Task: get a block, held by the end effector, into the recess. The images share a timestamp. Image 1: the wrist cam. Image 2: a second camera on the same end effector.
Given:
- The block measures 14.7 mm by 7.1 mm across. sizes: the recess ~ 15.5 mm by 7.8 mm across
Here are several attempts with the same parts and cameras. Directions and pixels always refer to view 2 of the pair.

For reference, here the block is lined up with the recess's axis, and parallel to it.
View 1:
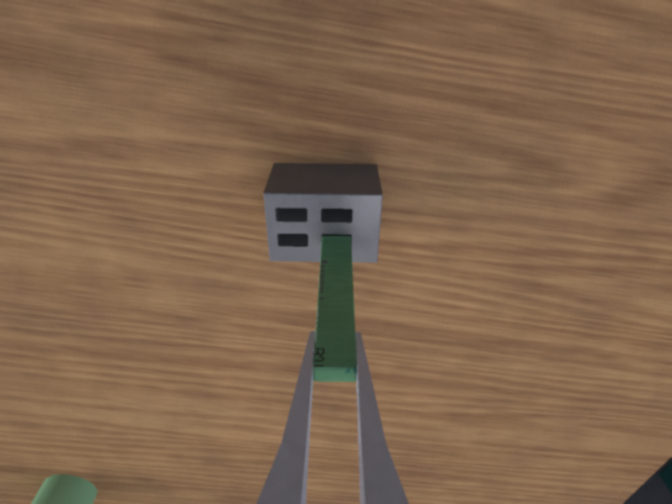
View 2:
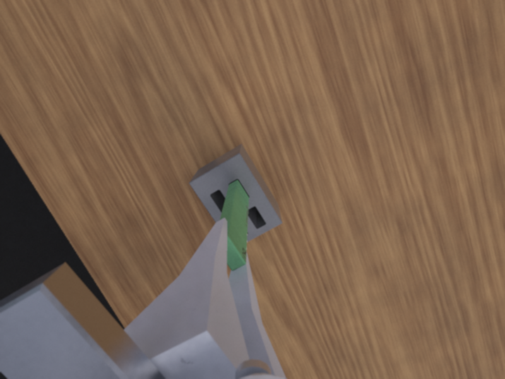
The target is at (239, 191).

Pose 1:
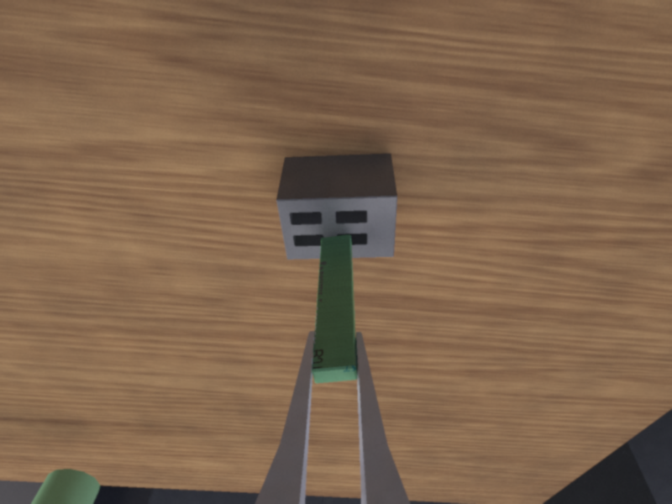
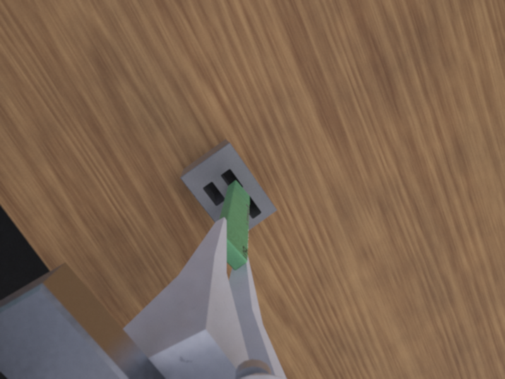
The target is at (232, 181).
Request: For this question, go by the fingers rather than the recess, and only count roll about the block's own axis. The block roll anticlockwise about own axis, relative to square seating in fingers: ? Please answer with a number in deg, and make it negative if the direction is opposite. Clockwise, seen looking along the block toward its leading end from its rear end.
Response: +9
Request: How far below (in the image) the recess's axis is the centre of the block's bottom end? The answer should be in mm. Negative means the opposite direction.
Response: +6.6
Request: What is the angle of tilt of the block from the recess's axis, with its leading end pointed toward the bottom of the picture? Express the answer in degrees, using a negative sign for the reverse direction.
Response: -5
